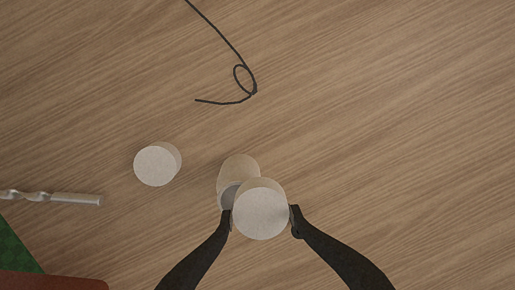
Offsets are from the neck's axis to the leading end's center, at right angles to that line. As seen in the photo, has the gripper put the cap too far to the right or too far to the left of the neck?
It has put it too far to the right.
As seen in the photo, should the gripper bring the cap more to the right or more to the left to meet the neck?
It should bring it more to the left.
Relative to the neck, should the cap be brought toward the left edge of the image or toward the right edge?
It should be brought toward the left edge.
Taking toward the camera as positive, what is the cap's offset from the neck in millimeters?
1 mm
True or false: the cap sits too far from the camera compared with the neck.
False
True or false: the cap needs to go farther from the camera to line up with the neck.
True
